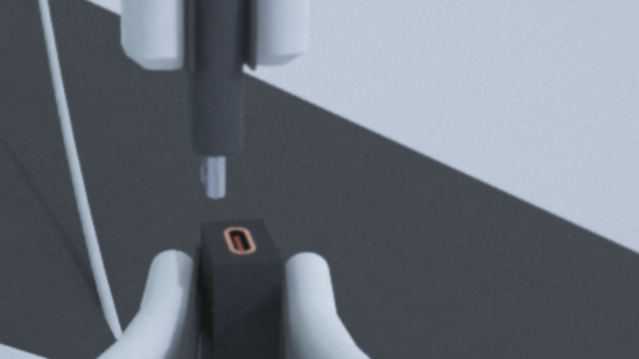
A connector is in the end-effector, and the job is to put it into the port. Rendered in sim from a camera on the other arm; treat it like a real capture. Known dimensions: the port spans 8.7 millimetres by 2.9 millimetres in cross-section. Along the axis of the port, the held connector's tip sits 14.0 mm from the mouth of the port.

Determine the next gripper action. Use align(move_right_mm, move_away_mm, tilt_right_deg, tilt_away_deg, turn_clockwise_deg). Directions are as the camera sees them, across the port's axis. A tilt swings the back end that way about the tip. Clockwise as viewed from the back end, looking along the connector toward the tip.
align(4.1, 12.7, 0, 3, 2)
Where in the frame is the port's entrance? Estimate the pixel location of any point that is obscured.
(239, 240)
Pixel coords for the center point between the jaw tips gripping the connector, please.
(212, 59)
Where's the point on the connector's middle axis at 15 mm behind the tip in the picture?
(213, 87)
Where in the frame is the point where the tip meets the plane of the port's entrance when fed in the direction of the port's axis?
(212, 276)
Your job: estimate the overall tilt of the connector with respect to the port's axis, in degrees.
3
